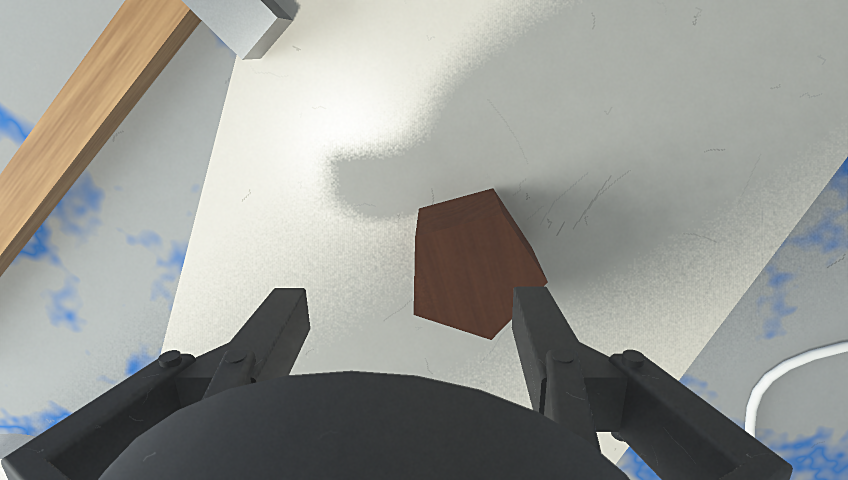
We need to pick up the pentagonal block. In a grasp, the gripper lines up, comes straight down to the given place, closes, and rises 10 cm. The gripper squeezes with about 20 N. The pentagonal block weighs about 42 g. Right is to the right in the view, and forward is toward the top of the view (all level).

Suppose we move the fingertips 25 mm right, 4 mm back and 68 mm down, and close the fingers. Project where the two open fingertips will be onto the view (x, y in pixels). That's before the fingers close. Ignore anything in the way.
(404, 239) and (547, 238)

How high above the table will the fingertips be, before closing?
10 mm

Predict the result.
It's held firmly, and lifts cleanly.

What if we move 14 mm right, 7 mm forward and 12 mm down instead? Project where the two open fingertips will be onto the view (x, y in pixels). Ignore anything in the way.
(358, 271) and (552, 270)

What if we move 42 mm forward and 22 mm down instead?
(314, 159) and (511, 156)

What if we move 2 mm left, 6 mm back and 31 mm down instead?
(326, 281) and (495, 280)

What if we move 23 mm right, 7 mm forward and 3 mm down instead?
(385, 284) and (591, 283)

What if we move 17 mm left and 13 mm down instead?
(267, 288) and (454, 287)

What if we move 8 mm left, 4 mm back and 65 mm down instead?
(329, 242) and (473, 240)

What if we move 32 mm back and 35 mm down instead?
(337, 337) and (494, 337)
